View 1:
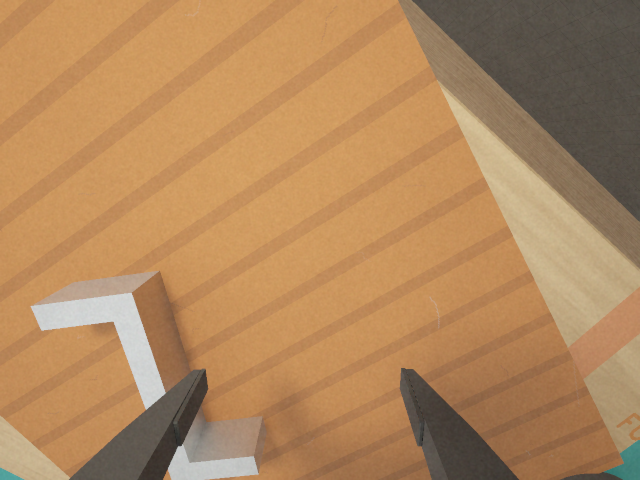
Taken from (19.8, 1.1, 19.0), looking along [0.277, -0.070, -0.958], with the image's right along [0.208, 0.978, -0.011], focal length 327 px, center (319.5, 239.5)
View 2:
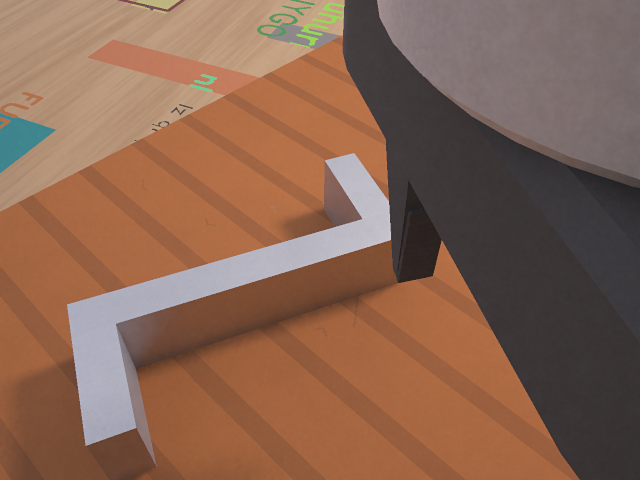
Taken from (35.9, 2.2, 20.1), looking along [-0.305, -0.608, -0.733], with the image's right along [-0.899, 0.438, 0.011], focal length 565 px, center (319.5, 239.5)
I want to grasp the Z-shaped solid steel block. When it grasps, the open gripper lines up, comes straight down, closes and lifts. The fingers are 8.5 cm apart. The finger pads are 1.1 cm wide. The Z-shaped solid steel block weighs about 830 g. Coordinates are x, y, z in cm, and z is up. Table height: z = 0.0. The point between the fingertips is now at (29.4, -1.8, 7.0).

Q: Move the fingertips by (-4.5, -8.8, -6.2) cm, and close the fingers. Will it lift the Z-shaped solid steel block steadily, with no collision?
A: No.
